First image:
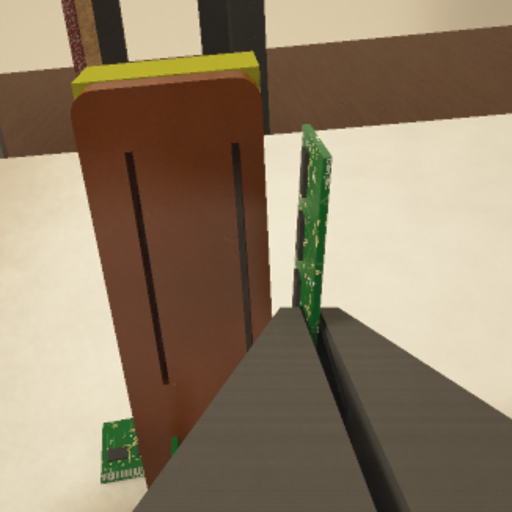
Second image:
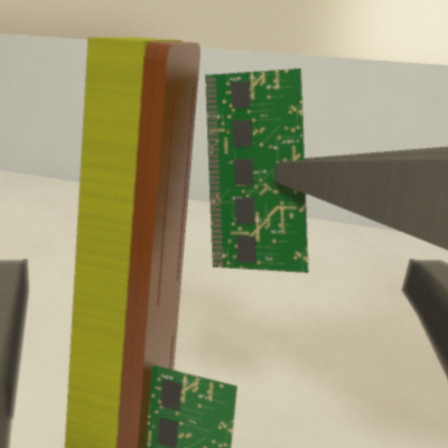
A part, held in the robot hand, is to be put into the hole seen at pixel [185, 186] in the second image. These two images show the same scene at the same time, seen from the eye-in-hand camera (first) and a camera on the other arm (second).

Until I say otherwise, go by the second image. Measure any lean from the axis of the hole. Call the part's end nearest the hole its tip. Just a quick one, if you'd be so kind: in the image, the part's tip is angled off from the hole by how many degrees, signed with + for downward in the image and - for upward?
+8°

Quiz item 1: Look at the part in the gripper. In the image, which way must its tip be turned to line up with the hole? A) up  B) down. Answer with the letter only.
A

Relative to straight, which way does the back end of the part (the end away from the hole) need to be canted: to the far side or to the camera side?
Far side

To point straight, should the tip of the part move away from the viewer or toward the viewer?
toward

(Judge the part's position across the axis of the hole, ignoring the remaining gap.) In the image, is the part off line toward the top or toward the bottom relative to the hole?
Toward the top

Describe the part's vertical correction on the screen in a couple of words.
Move it down

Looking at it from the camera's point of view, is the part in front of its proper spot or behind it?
behind

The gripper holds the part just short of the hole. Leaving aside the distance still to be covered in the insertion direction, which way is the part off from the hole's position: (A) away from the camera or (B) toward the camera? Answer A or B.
A

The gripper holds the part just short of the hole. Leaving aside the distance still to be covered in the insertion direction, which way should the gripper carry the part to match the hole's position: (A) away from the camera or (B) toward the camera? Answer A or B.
B
